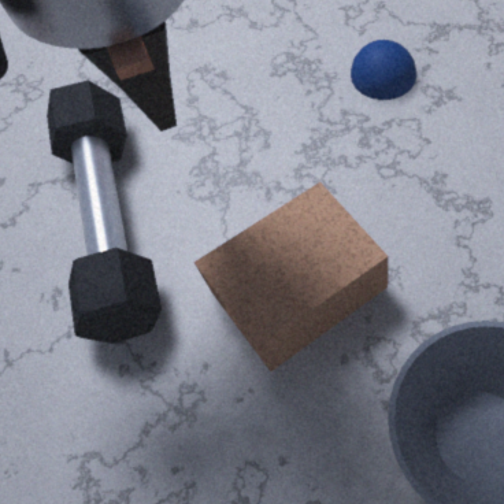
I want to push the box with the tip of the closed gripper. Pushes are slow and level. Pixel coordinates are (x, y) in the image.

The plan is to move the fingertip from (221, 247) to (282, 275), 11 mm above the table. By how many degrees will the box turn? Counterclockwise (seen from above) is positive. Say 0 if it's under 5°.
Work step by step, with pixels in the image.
In the image, it goes mostly right.
The center of mass is at (295, 275). Projected to the push's height, it's at (297, 282).
The push's line passes through the center of mass.
Pushing right, through the center of mass, slides it with almost no turn.
Answer: 0
